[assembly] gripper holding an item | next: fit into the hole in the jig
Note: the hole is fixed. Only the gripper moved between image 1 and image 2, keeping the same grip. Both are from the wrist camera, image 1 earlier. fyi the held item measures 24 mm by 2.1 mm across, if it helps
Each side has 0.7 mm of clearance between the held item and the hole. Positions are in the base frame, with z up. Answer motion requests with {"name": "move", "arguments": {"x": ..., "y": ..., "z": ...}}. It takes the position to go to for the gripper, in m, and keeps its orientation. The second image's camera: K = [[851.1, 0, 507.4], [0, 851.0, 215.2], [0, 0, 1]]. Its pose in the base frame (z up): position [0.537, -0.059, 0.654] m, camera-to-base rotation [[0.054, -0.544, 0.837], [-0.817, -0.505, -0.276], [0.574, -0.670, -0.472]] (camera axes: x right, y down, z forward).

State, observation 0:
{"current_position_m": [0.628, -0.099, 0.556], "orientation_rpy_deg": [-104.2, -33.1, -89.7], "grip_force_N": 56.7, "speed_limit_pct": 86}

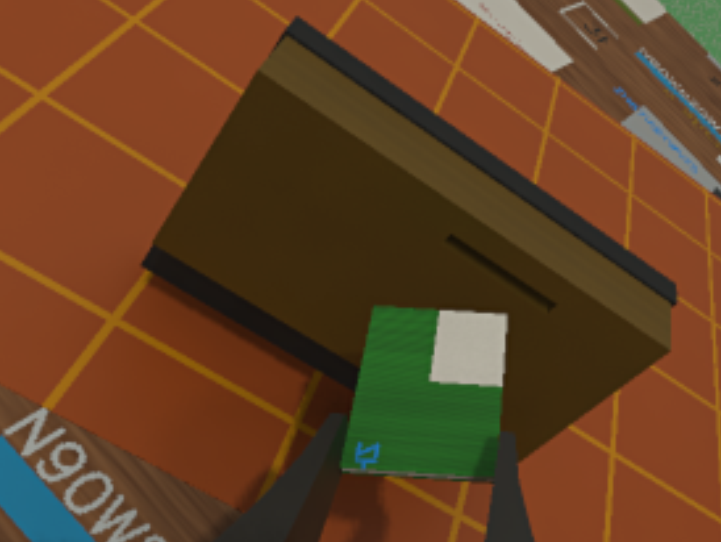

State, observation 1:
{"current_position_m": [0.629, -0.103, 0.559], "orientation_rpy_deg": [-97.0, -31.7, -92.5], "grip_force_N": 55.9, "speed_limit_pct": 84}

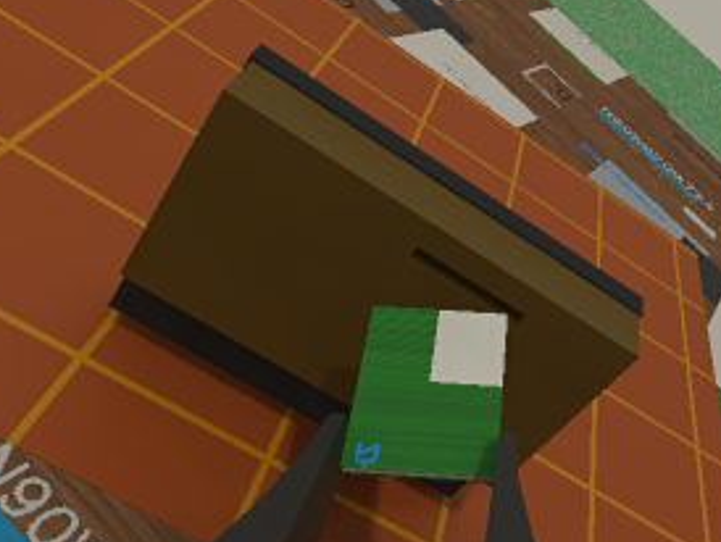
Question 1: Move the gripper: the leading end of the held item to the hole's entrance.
{"name": "move", "arguments": {"x": 0.641, "y": -0.108, "z": 0.558}}

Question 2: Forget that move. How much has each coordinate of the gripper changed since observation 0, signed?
[0.001, -0.004, 0.003]
